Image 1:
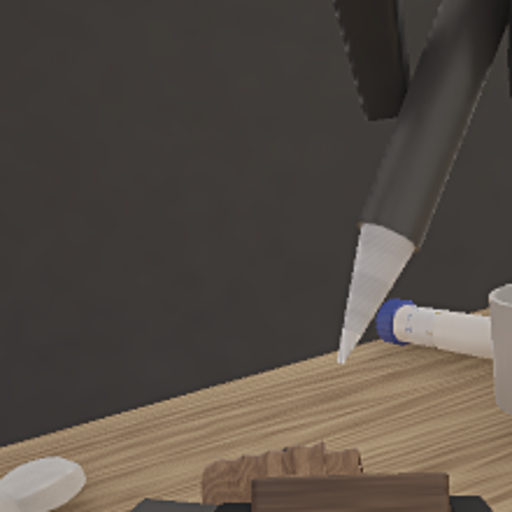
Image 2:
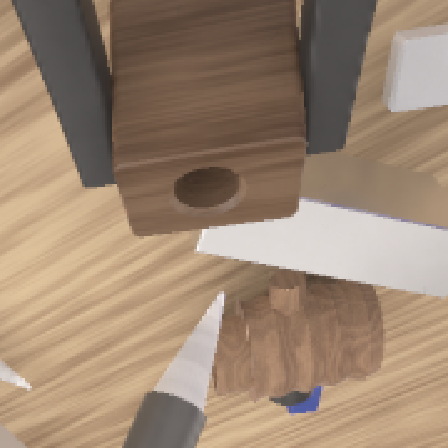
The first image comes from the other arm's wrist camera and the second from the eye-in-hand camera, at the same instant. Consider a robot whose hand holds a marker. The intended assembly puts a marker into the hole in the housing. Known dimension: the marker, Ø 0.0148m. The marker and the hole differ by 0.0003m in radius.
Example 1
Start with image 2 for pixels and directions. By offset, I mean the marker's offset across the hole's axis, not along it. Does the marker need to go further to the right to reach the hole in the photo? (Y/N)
N
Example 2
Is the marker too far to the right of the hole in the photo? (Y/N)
Y
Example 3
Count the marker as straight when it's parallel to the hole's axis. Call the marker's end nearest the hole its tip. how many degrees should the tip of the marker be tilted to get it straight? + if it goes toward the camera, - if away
+7°
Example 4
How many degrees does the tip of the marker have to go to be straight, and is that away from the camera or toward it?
7°, toward the camera
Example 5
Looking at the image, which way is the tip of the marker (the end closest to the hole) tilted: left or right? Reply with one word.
right
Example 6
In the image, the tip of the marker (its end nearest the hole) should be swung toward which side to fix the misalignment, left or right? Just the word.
left
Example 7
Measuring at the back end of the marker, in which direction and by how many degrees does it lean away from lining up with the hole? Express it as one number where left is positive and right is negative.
+23°
